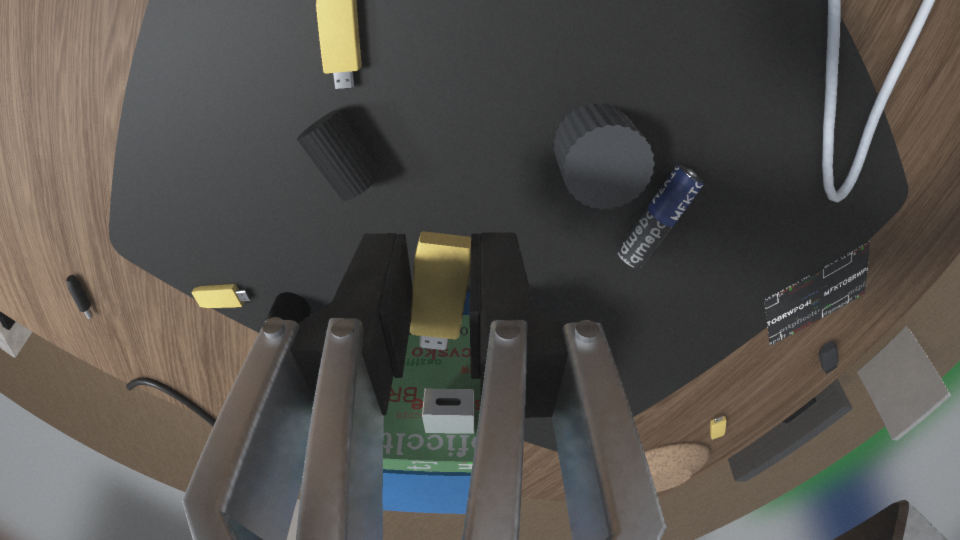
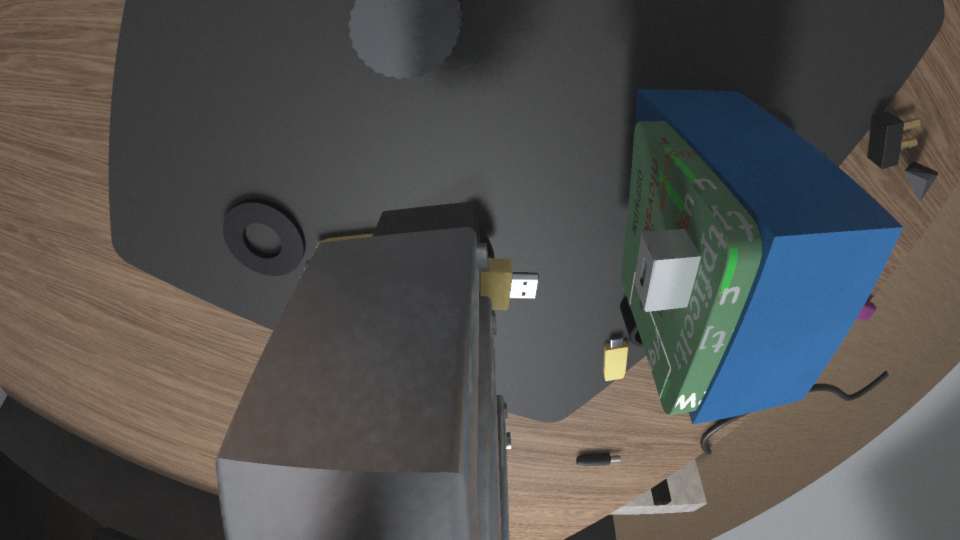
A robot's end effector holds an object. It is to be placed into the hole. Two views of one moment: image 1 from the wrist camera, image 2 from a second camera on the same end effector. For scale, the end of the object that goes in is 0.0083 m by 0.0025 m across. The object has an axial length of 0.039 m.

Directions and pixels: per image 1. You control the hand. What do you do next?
Tilt the object's rear end 8° to the left, pivoting on its tip. Shift the object 0.3 cm to the right and 0.2 cm toward the viewer. Then slide it straight in.
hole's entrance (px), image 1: (448, 401)
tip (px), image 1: (433, 346)
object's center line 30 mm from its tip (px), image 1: (441, 269)
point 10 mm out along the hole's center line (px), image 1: (446, 385)
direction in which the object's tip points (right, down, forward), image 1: [-0.15, 0.76, 0.64]
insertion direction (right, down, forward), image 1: [0.00, 0.77, 0.64]
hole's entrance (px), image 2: (643, 272)
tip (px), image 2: (536, 285)
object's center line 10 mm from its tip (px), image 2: (498, 284)
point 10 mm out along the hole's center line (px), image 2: (606, 276)
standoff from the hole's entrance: 2.8 cm
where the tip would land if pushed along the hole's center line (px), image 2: (639, 276)
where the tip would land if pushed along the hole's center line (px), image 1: (439, 396)
